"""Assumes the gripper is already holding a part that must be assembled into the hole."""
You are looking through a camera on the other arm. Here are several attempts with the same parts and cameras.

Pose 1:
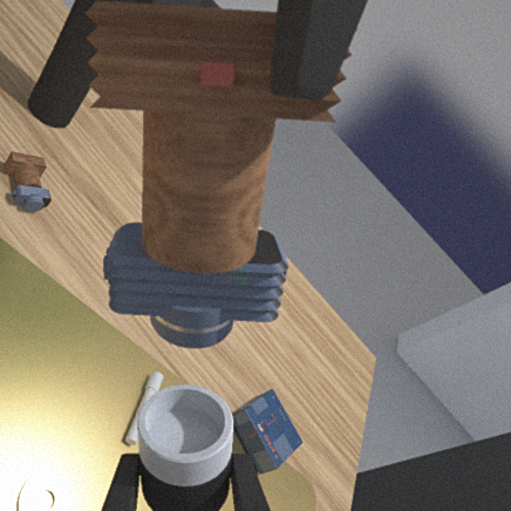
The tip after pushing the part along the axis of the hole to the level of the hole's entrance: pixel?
(191, 415)

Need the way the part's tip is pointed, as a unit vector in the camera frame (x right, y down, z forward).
[-0.05, 0.88, 0.46]

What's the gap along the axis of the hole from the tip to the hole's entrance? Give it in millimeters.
30 mm

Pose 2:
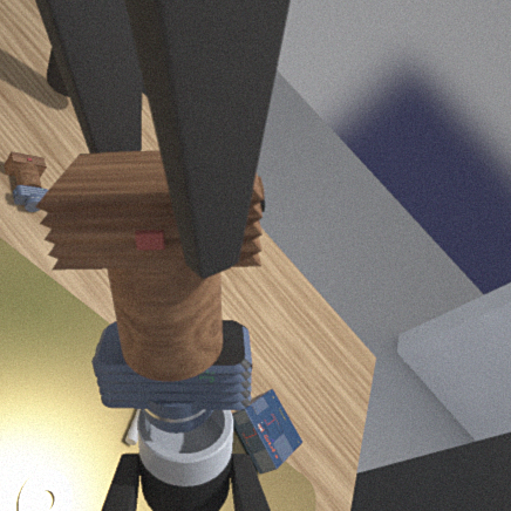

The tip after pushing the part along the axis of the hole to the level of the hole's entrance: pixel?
(178, 411)

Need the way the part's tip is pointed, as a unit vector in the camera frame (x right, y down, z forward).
[0.07, 0.87, 0.48]

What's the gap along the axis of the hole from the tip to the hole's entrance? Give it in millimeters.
3 mm

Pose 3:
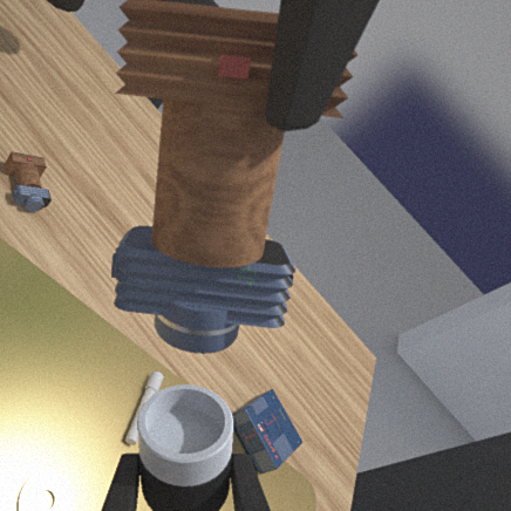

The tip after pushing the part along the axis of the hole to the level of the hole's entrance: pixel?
(194, 421)

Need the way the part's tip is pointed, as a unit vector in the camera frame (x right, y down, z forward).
[-0.10, 0.94, 0.33]

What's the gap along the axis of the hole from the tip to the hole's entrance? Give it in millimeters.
29 mm

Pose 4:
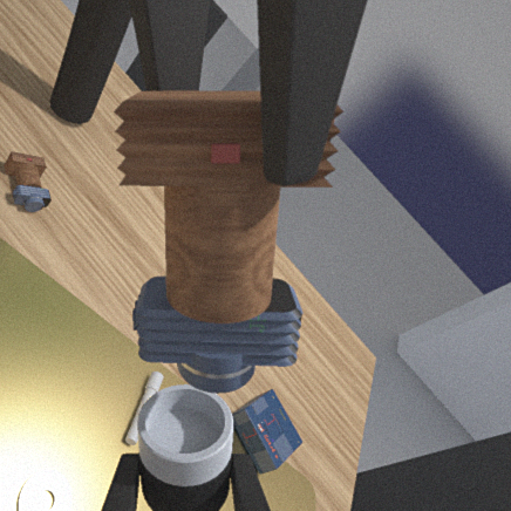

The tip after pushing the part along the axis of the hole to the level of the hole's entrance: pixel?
(214, 412)

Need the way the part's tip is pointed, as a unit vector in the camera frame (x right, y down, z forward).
[0.01, 0.92, 0.39]

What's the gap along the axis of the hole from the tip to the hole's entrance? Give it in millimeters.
15 mm

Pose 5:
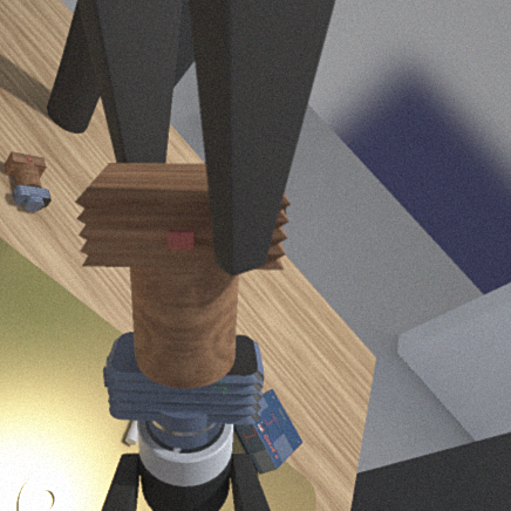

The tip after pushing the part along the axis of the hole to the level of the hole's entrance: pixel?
(185, 418)

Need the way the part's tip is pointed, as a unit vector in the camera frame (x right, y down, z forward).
[0.01, 0.92, 0.39]

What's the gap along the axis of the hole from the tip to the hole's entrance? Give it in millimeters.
0 mm
